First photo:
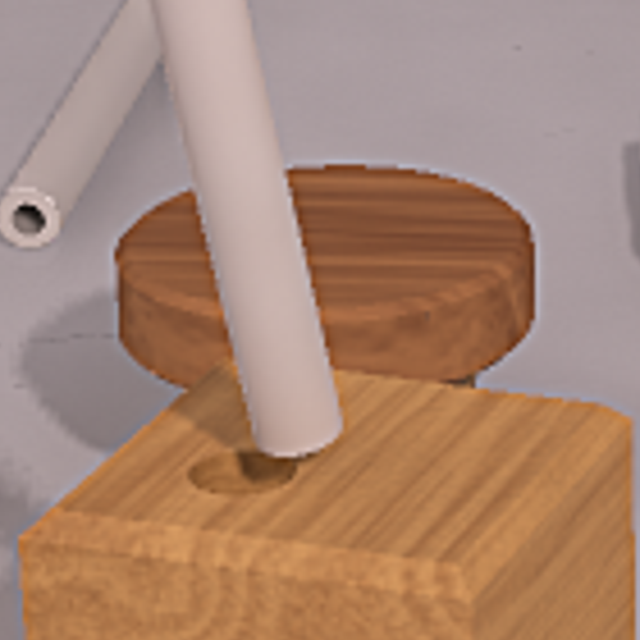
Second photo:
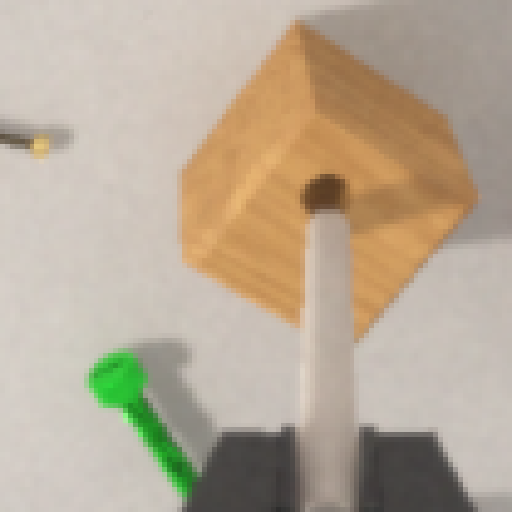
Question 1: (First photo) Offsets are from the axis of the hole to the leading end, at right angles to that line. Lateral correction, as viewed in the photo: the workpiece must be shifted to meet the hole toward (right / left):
Left

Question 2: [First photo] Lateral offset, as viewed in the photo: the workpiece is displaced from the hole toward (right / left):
Right

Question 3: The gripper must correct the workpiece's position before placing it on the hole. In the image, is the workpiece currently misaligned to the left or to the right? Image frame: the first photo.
To the right

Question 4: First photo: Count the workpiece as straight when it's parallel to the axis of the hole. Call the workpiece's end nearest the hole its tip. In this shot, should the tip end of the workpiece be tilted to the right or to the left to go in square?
It should be tilted to the left.

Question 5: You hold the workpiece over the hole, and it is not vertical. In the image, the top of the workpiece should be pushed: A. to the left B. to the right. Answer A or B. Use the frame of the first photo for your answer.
B

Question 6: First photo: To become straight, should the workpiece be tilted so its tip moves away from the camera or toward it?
It should be tilted so its tip moves toward the camera.

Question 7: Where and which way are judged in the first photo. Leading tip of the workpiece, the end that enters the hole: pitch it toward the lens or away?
Toward the lens

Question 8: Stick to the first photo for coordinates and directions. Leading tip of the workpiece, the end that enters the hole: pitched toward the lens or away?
Away
